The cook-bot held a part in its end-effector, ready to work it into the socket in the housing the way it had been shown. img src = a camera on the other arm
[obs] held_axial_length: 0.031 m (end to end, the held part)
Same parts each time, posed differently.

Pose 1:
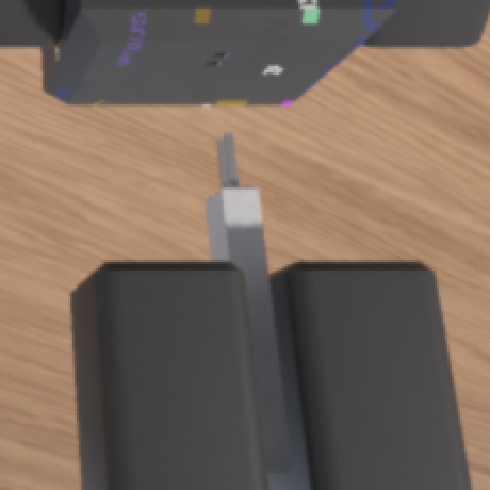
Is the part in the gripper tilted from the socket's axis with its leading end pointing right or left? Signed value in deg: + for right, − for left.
0

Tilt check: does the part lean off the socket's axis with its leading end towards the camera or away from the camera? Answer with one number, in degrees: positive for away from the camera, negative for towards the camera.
0

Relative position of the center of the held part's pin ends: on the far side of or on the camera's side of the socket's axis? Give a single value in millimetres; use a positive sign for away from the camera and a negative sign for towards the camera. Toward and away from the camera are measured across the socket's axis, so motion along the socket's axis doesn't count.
0.0
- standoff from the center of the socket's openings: 8.2 mm

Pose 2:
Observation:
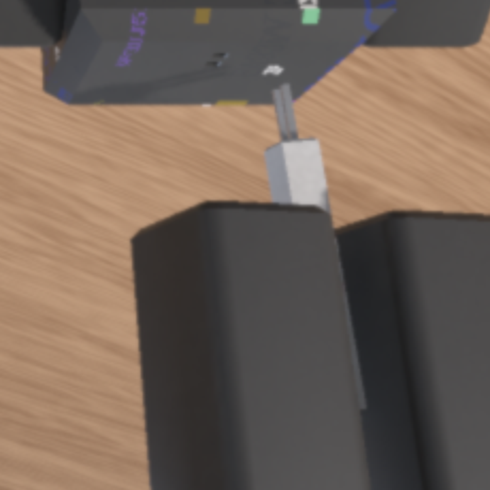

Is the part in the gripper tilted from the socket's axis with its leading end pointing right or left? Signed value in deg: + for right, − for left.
-2

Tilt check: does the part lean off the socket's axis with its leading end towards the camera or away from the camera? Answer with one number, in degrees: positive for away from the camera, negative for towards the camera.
-8
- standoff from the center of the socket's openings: 3.0 mm

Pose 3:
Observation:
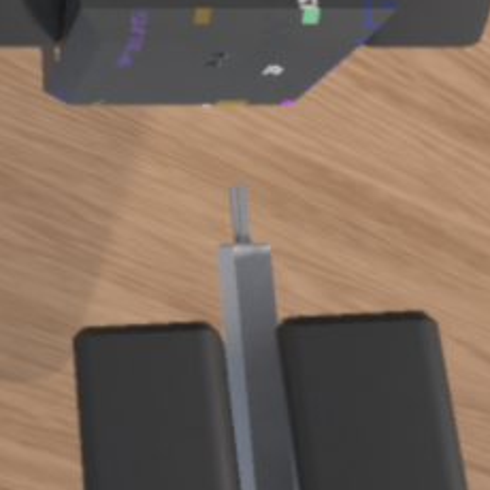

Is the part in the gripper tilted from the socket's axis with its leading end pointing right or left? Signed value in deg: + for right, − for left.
1

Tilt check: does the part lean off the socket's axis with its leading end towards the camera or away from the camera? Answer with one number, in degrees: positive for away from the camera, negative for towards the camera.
-9

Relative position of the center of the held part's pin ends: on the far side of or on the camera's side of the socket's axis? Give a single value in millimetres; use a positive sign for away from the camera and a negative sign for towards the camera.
1.0
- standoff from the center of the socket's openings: 12.9 mm
